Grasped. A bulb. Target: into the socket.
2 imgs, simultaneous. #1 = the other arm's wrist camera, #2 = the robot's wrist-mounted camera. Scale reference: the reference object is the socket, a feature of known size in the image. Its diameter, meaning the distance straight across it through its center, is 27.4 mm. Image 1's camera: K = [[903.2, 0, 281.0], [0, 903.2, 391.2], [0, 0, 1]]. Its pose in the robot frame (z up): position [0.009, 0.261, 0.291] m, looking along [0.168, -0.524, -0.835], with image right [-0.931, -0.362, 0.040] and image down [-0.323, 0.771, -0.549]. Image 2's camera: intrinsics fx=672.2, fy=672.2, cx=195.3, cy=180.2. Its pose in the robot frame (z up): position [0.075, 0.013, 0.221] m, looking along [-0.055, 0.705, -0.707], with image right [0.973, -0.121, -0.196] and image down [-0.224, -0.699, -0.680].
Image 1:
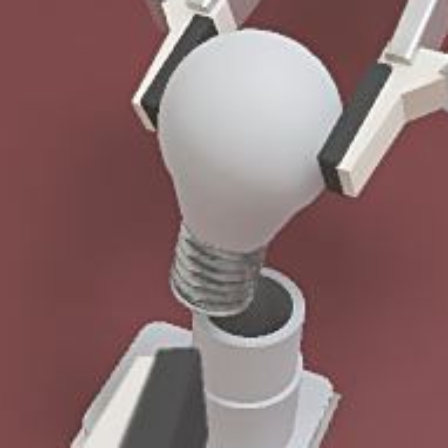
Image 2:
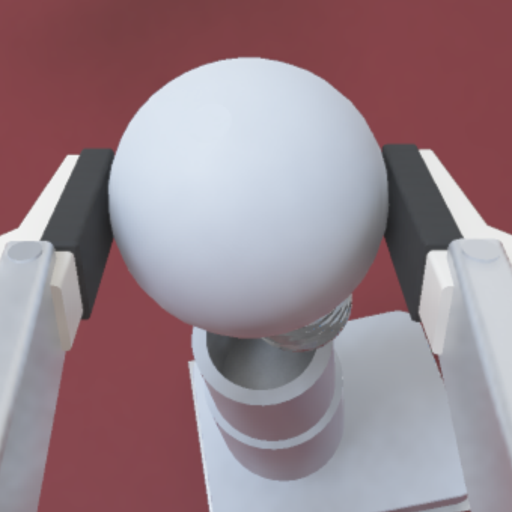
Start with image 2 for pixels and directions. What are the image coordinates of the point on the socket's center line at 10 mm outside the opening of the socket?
[256, 316]
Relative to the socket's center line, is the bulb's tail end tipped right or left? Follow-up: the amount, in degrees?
7° left
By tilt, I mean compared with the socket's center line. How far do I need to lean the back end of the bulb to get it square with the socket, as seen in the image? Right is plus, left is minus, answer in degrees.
7°
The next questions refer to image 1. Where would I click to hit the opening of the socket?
[248, 304]
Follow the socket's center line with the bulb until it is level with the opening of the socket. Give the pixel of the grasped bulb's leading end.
[210, 301]
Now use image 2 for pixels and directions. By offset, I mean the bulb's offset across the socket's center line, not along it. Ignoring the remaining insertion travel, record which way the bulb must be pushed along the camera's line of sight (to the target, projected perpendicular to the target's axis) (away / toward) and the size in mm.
Toward, 4.5 mm
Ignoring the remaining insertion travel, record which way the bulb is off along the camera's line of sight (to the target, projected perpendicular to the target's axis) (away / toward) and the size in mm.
Away, 4.5 mm
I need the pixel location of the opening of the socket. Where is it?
[261, 335]
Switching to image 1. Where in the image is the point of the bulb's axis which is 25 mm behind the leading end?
[227, 223]
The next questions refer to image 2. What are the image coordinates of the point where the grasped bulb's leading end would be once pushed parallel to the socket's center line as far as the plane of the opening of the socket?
[300, 311]
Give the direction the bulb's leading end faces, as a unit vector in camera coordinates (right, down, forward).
[0.29, 0.47, 0.83]
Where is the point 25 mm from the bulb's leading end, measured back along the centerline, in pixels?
[279, 262]
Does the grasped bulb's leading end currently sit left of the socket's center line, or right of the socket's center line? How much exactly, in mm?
10.6 mm right
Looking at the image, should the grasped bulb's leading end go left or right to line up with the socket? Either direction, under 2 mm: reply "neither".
Left
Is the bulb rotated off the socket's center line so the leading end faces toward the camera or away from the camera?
Away
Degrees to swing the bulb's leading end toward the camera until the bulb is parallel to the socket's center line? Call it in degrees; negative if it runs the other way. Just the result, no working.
7
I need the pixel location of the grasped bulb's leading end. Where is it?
[299, 301]
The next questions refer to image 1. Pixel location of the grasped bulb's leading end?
[211, 289]
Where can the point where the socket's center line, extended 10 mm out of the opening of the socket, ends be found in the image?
[250, 280]
